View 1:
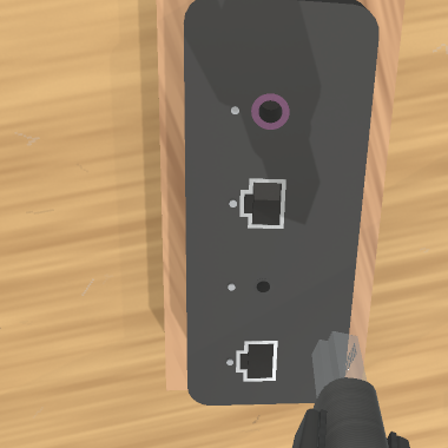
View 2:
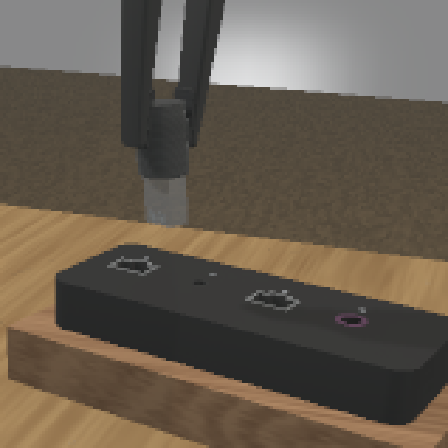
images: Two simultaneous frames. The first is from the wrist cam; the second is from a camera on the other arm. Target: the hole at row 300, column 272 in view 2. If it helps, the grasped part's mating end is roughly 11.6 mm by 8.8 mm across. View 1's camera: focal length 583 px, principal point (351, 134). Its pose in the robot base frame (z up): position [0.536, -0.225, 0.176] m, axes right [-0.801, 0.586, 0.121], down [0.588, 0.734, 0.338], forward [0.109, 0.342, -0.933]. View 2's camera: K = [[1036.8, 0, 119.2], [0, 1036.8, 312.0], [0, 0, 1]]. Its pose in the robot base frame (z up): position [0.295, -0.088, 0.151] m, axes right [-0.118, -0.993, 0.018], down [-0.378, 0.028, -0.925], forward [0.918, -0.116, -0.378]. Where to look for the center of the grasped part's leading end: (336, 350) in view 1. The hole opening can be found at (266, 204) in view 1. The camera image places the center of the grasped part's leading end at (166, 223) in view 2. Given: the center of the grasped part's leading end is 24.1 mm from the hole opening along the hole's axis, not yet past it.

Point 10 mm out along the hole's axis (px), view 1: (266, 222)
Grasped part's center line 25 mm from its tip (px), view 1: (350, 440)
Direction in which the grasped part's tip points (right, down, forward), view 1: [-0.15, -0.42, 0.90]
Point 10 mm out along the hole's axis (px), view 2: (274, 270)
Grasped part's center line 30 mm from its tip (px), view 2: (160, 122)
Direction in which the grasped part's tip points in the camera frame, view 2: [0.07, 0.93, 0.36]
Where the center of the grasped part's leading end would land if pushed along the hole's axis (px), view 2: (163, 298)
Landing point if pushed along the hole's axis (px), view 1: (328, 292)
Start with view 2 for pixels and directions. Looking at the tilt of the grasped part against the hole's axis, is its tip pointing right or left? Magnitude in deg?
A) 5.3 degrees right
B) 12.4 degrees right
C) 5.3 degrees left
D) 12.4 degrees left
A
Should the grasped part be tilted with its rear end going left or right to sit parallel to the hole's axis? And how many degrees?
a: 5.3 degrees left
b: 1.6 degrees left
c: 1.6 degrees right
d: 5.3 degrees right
d
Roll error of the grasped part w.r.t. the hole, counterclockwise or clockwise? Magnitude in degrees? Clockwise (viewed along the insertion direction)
Clockwise, 17.0 degrees
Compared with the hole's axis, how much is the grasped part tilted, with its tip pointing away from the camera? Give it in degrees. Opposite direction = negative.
-0.7
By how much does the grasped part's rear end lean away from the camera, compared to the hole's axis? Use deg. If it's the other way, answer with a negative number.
+0.7
